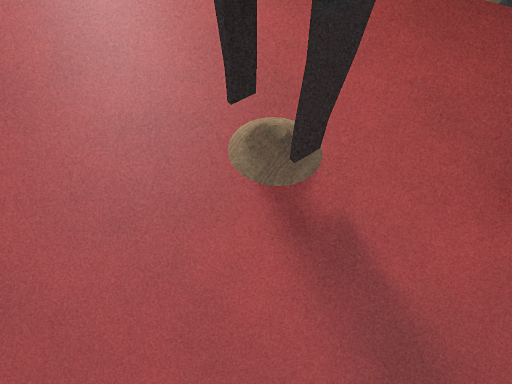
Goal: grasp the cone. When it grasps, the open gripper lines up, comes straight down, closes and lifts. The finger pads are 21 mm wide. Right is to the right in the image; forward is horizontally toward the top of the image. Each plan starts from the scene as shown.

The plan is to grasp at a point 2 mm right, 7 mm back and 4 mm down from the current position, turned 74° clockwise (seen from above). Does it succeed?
No.

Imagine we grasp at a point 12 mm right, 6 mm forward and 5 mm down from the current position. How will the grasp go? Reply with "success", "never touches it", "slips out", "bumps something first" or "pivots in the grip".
slips out

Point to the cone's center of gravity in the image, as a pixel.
[275, 143]
